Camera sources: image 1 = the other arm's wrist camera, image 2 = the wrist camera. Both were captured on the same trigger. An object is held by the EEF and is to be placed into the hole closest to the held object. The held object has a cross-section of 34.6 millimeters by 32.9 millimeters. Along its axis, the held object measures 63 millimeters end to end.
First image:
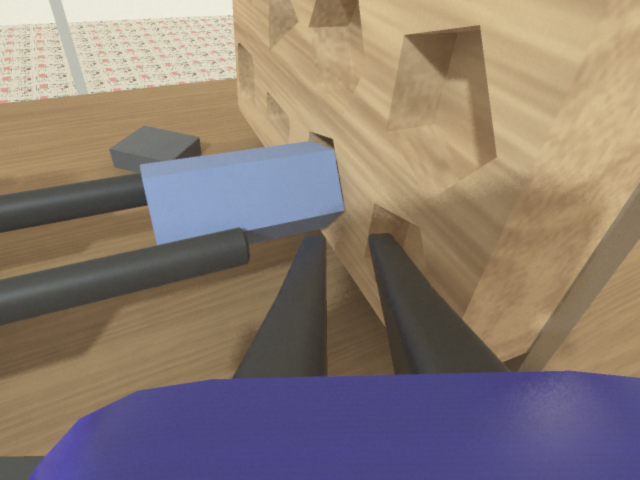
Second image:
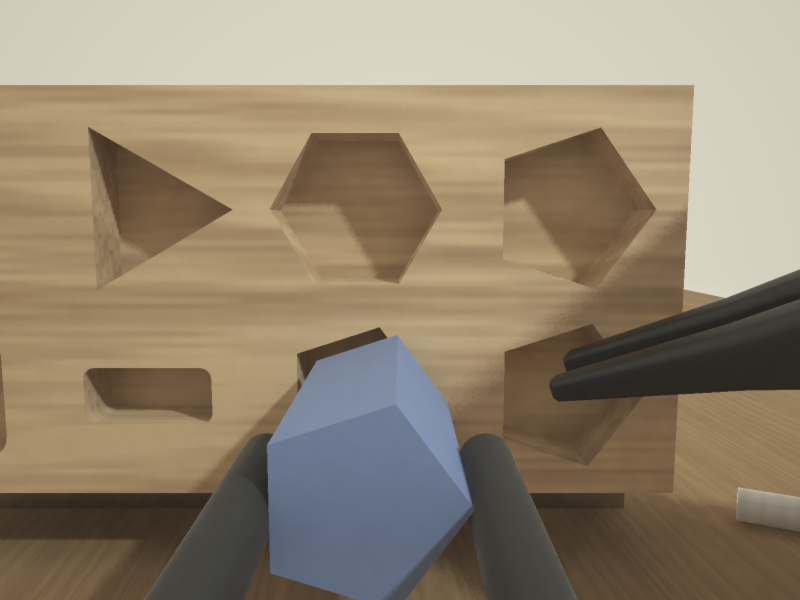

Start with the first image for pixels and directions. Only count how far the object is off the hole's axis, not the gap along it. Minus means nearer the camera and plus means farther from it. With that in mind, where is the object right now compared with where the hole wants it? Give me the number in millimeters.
-3.3 mm
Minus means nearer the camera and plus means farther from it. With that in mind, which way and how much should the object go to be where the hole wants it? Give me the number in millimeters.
+3.3 mm
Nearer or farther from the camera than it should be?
nearer
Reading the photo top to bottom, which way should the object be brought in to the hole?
Toward the top
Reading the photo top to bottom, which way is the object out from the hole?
Toward the bottom
